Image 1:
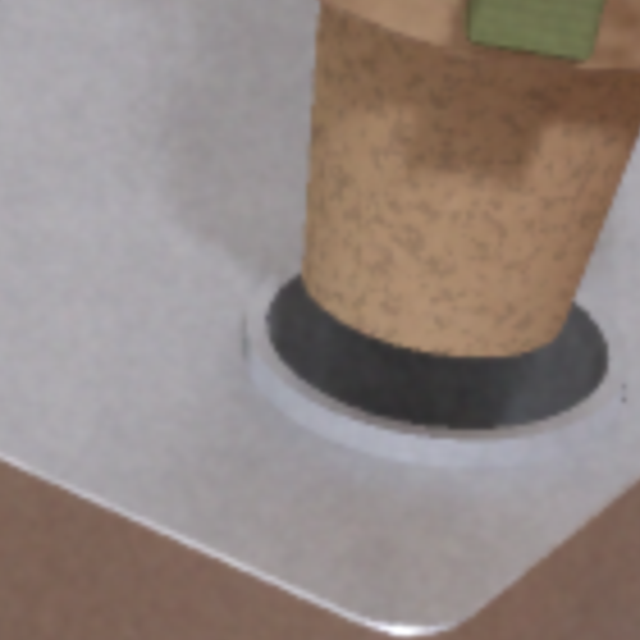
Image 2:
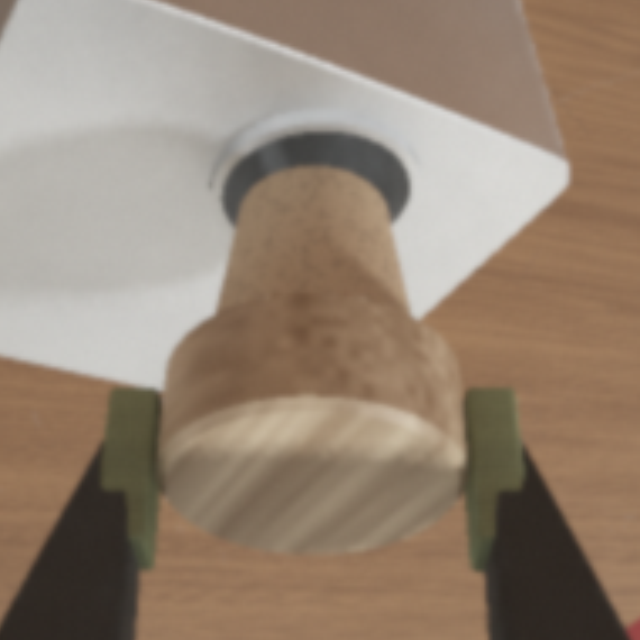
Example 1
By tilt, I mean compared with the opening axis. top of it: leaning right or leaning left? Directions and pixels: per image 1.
right
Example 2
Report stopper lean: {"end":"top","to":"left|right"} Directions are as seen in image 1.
{"end":"top","to":"right"}
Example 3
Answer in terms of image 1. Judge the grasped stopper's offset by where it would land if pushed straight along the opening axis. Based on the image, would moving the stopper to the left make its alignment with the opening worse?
Yes
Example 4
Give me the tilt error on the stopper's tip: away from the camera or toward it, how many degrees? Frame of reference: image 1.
Toward the camera, 5°
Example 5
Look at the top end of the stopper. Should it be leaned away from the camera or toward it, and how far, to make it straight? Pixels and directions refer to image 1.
Toward the camera, 5 degrees
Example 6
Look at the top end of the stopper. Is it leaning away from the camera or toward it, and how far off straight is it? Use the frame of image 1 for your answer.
Away from the camera, 5 degrees
